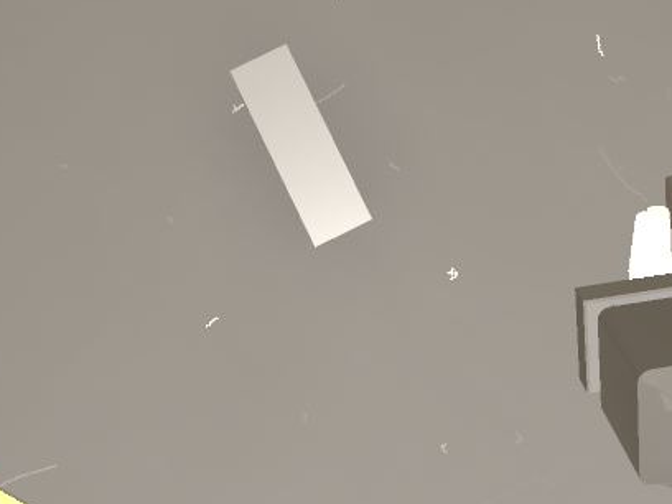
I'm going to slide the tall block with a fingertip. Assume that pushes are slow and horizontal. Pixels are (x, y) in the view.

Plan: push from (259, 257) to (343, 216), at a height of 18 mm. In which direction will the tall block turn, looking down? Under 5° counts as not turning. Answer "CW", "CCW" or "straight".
CCW

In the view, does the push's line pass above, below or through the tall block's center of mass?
Below it

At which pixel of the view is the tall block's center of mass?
(302, 149)

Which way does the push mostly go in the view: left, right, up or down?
right
